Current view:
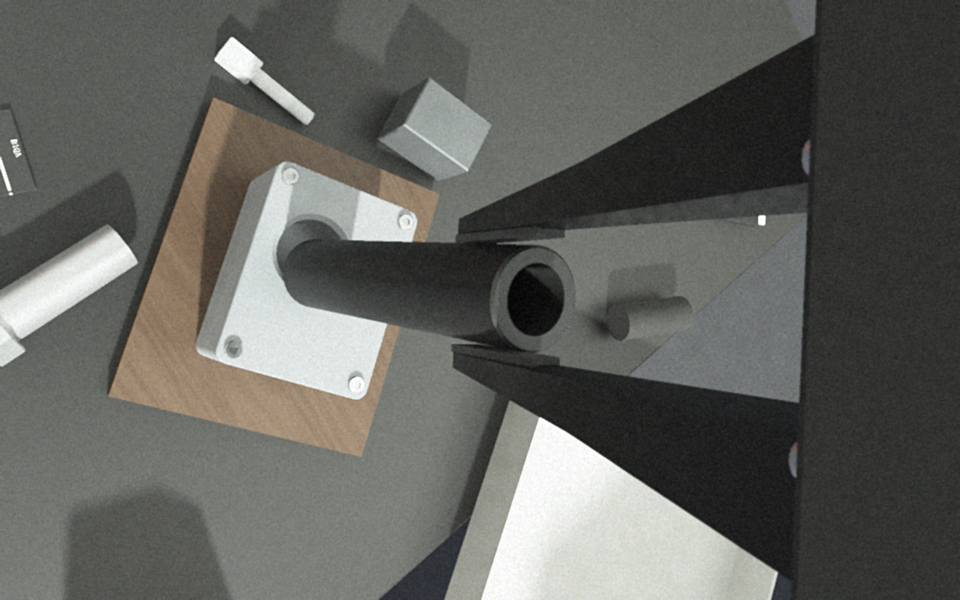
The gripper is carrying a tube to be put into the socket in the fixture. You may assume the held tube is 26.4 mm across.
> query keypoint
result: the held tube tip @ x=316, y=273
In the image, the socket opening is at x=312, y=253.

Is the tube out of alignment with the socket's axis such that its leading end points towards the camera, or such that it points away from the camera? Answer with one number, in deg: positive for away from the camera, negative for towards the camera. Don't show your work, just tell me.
-5
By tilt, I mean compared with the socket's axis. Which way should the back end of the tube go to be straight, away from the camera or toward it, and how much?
Toward the camera, 5 degrees.
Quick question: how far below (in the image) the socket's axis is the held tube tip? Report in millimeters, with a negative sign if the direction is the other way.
7.6
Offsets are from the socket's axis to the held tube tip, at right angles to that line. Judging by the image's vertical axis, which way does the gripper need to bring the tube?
Up
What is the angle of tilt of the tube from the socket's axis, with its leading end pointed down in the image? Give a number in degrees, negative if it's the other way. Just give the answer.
-5
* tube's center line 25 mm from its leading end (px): x=343, y=276
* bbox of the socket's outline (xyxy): [277, 218, 346, 288]
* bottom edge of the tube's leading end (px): x=320, y=307
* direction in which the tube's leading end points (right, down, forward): [-0.57, -0.07, 0.82]
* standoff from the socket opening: 3.4 mm
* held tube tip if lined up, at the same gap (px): x=315, y=253
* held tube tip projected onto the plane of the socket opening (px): x=313, y=273
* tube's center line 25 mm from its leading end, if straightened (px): x=336, y=271
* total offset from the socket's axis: 7.7 mm
